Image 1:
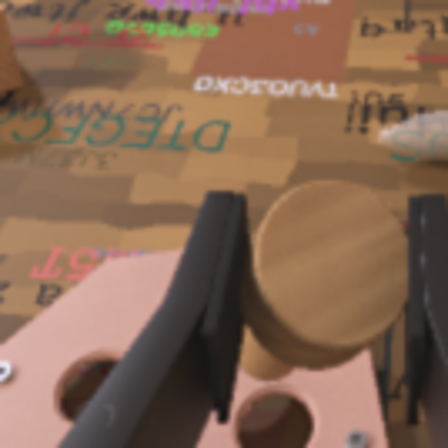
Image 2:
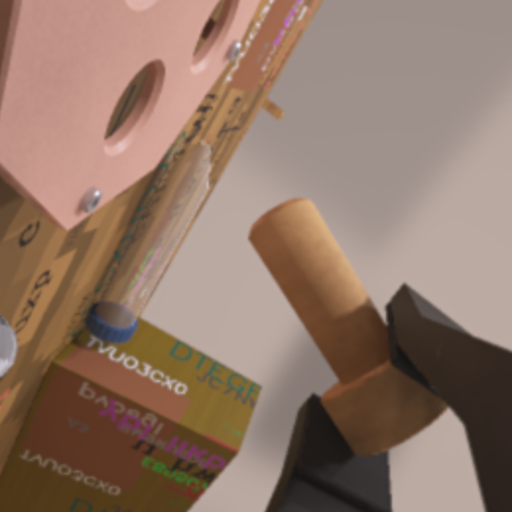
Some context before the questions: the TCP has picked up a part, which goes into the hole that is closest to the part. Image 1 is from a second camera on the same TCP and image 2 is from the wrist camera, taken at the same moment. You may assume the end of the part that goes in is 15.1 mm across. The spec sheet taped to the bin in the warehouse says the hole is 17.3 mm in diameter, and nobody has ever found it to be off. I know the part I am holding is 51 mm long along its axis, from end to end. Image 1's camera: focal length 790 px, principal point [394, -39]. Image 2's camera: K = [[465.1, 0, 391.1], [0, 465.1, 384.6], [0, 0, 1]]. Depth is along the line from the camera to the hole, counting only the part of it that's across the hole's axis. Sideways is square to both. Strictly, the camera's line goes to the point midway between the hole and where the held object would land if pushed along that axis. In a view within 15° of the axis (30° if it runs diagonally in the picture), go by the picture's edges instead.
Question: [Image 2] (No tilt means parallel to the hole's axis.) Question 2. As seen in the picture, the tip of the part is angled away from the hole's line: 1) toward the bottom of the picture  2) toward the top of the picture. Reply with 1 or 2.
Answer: 2
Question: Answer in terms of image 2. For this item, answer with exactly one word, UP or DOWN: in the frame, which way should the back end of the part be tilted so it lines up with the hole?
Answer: UP
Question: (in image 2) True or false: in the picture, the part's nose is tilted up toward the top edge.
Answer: True
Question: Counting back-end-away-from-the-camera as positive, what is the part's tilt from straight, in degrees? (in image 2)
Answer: -16 degrees
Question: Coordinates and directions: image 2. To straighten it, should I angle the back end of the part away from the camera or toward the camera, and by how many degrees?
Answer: Away from the camera, 16 degrees
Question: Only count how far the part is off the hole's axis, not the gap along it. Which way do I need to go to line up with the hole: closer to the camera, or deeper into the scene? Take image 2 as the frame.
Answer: Deeper into the scene.
